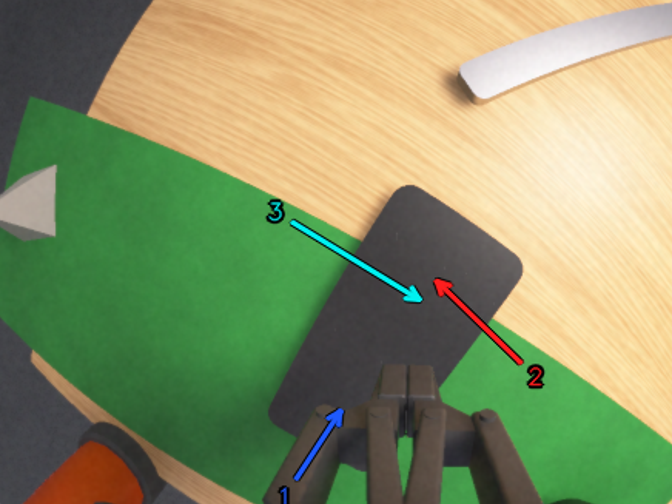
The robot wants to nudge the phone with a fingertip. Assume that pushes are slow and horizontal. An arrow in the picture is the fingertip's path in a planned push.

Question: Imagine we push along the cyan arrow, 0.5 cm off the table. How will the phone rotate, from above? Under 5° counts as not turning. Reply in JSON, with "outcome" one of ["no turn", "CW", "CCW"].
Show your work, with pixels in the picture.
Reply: The push goes from (292, 222) to (419, 299).
In the picture, it goes mostly right.
The center of mass is at (383, 345).
The push's line passes above the center of mass.
Pushing right, above the center of mass, turns it clockwise.
Answer: {"outcome": "CW"}
